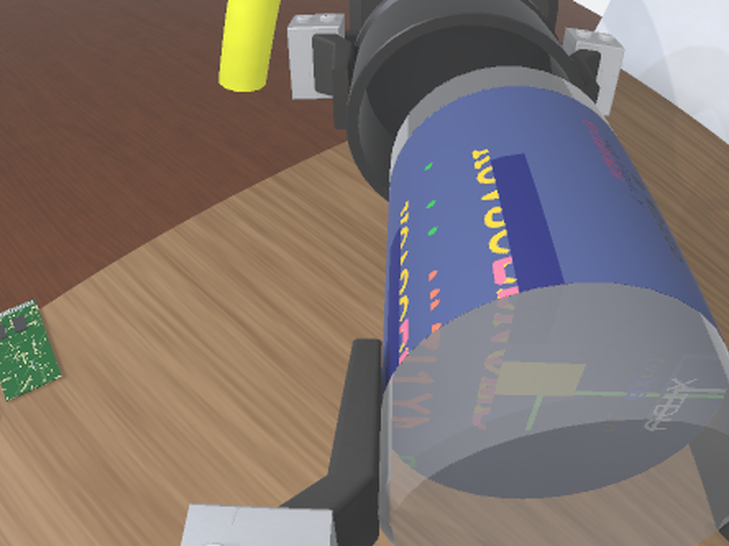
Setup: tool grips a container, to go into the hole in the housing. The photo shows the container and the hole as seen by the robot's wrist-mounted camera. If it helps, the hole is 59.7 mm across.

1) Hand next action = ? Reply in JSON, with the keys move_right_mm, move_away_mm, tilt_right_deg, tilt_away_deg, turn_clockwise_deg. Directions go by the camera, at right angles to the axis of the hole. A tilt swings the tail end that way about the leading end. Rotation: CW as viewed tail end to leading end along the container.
{"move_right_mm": -6.1, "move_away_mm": -6.3, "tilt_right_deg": 0, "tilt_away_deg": 0, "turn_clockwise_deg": 0}
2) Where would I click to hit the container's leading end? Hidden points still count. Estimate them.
x=504, y=167
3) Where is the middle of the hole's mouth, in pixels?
x=470, y=129
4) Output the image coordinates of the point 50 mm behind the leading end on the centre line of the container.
x=536, y=300
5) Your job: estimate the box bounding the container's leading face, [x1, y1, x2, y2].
[399, 71, 605, 248]
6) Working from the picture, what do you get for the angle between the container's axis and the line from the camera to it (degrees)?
31 deg
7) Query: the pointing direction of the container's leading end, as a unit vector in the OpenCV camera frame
[0.01, -0.79, 0.61]
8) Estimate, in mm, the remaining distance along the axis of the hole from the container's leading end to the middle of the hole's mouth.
13 mm
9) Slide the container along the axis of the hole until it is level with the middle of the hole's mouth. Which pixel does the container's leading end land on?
x=497, y=143
